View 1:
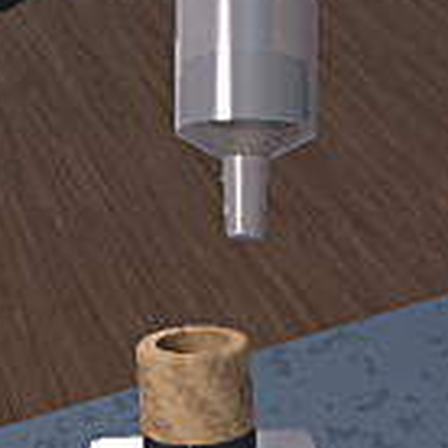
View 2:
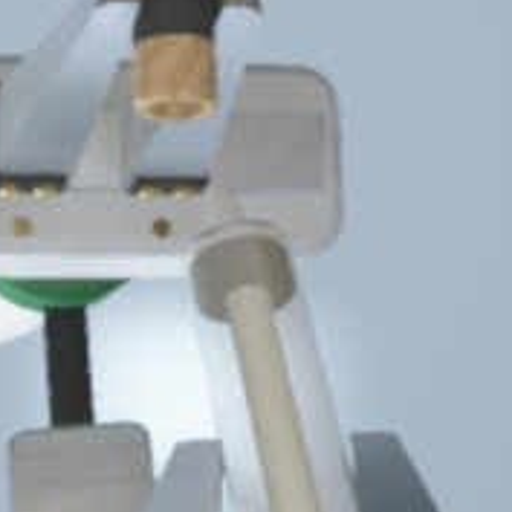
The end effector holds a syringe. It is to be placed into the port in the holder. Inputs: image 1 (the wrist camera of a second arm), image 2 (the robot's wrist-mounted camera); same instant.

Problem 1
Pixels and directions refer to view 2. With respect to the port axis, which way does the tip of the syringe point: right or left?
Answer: left

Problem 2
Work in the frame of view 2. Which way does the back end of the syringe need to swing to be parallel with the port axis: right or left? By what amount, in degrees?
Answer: left, 8 degrees

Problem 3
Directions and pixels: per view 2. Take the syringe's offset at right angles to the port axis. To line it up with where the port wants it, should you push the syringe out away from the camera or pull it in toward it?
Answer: Pull in

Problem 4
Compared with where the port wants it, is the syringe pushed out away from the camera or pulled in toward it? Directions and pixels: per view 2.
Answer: Pushed out

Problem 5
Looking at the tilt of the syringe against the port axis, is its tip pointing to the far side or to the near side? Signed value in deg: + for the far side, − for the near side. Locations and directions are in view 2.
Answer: 19

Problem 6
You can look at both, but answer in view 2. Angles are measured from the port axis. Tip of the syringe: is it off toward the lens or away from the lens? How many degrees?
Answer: Away from the lens, 19°

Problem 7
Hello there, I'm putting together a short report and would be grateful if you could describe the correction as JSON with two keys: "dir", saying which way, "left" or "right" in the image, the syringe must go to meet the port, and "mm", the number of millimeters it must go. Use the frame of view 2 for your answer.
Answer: {"dir": "left", "mm": 6}

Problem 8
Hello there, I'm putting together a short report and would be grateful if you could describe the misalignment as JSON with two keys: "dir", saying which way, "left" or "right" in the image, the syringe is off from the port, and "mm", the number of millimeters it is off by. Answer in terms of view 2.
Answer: {"dir": "right", "mm": 6}
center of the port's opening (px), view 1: [192, 341]
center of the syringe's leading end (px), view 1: [244, 236]
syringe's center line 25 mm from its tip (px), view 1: [245, 24]
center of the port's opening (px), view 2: [176, 109]
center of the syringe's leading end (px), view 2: [220, 186]
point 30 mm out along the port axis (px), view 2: [182, 300]
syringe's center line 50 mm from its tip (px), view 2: [292, 494]
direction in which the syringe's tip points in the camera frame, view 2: [-0.17, -0.78, 0.60]
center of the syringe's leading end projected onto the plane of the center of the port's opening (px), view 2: [217, 112]
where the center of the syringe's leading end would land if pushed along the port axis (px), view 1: [251, 340]

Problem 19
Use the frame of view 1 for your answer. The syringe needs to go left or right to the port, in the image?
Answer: Left
